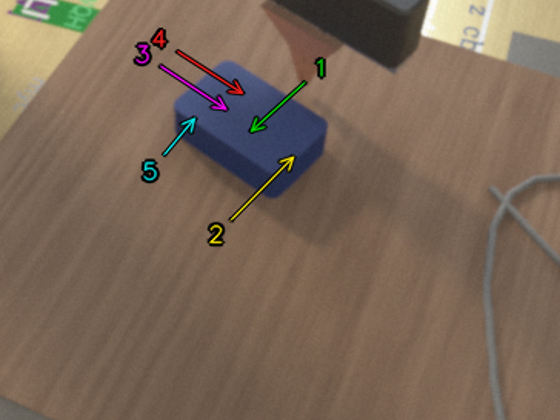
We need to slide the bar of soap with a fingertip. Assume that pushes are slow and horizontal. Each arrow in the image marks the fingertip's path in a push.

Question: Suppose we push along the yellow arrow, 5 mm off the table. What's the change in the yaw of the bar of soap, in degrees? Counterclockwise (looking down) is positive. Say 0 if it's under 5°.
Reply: 31
